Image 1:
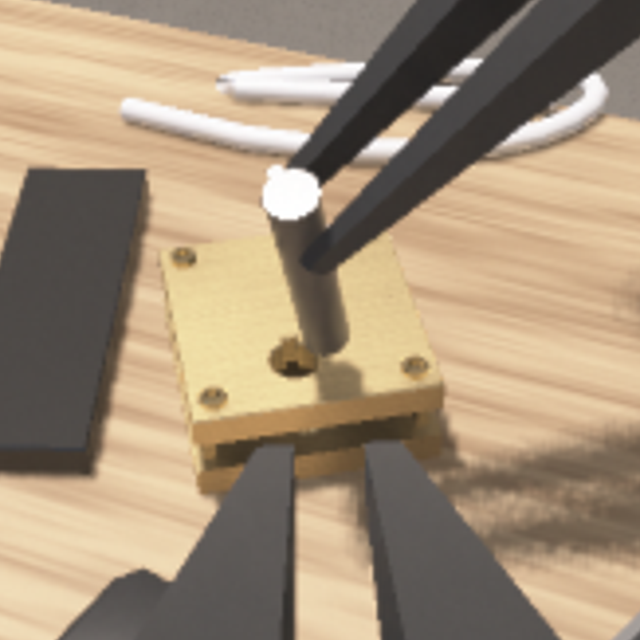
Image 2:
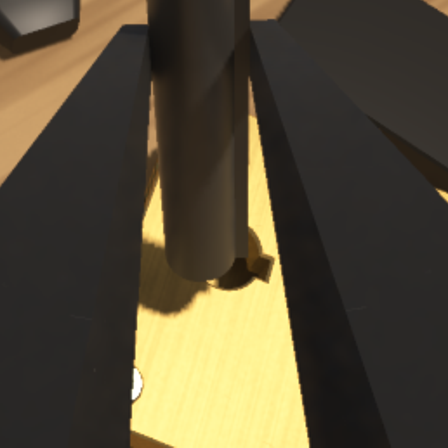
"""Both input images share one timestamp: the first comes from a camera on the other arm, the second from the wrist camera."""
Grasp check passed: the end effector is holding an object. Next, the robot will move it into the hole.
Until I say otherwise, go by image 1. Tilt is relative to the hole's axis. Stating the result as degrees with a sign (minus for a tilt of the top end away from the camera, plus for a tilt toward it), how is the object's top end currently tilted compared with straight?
+19°
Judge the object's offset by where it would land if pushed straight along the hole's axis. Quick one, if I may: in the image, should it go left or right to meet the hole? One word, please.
left
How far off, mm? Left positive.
-6.9 mm
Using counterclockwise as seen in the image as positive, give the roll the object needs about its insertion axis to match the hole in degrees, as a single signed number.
-18
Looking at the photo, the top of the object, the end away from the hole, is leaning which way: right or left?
left
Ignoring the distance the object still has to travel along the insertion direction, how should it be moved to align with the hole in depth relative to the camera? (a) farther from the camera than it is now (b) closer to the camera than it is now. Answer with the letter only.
a
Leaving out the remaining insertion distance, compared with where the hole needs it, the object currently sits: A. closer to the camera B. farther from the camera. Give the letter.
A
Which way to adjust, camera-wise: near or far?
Far.
